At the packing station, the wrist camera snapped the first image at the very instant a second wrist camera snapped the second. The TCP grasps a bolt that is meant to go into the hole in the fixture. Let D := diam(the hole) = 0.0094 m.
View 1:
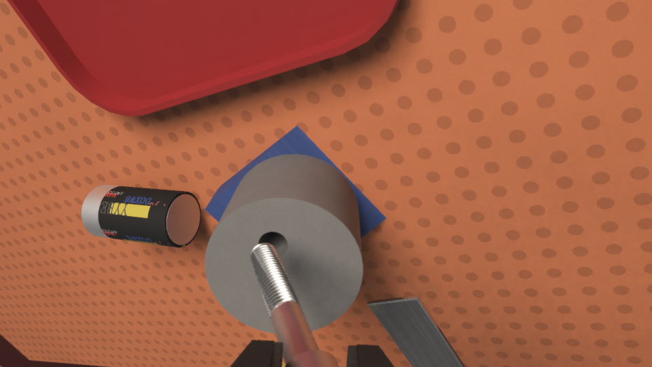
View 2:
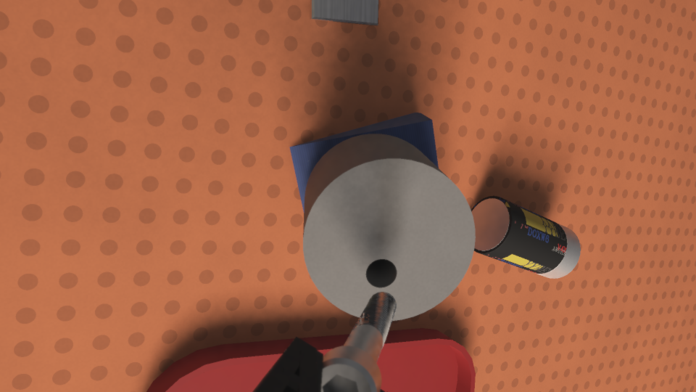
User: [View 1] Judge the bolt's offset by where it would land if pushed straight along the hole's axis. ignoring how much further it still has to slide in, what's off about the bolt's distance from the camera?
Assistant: it's too close
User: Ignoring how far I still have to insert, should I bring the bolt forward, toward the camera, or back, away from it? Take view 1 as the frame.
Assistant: I should bring it back.
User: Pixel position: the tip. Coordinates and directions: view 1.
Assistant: (263, 254)
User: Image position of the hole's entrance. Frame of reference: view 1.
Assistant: (273, 244)
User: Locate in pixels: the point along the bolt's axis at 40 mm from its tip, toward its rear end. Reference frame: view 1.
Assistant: (299, 349)
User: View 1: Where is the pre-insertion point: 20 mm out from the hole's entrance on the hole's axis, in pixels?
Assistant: (263, 280)
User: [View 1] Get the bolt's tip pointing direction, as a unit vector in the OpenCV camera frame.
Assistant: [-0.32, -0.37, 0.87]
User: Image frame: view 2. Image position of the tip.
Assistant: (382, 305)
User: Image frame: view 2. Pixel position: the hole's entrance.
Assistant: (381, 273)
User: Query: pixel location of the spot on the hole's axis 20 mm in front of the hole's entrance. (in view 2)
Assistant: (391, 306)
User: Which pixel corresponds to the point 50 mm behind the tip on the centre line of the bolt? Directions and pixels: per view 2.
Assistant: (346, 384)
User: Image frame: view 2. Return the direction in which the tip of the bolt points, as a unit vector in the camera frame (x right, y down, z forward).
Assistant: [0.20, -0.06, 0.98]
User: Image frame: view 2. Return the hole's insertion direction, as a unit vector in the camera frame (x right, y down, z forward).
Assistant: [-0.08, -0.27, 0.96]
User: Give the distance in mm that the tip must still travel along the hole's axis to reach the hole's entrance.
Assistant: 12 mm
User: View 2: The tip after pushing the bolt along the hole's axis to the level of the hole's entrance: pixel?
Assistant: (377, 285)
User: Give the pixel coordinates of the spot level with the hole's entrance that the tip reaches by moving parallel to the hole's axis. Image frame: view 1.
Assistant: (269, 234)
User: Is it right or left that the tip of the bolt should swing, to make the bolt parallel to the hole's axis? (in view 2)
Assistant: left
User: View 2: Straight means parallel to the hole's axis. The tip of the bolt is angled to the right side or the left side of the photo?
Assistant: It is angled to the right side.
